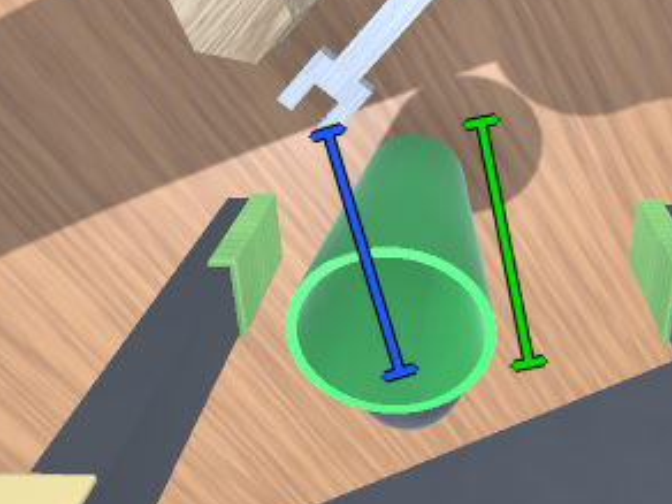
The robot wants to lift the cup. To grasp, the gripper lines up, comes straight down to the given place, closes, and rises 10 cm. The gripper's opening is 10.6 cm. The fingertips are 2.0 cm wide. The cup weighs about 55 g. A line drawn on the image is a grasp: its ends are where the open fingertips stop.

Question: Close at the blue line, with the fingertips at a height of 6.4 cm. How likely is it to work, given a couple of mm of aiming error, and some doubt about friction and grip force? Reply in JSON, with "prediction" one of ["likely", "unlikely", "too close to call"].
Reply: {"prediction": "likely"}
